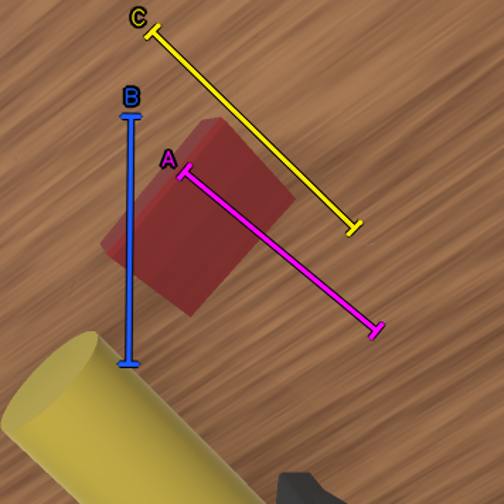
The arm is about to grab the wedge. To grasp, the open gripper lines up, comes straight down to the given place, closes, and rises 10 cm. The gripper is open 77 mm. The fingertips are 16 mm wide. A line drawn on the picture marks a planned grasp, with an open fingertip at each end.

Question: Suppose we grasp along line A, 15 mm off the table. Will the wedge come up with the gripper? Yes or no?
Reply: No
